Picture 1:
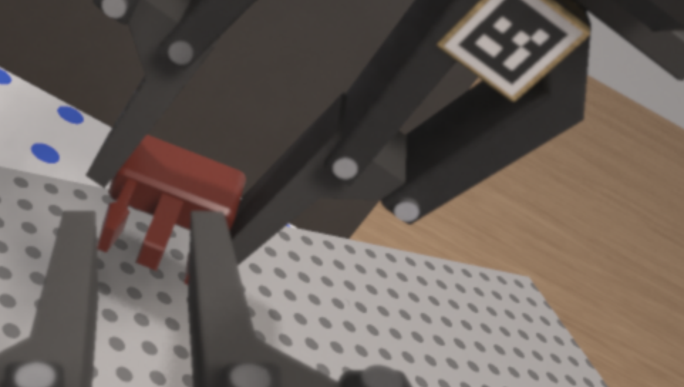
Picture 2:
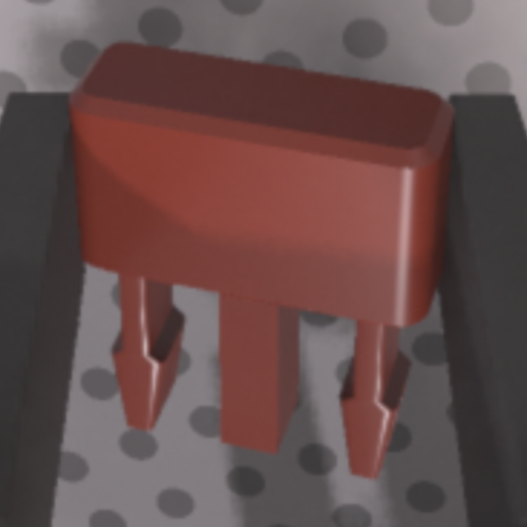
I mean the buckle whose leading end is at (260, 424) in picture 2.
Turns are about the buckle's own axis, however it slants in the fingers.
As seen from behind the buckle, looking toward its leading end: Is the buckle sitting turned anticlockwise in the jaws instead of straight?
no
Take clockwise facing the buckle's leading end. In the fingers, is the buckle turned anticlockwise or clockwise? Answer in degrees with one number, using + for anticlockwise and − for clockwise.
16
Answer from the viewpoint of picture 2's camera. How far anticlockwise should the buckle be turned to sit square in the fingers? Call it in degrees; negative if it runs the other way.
16
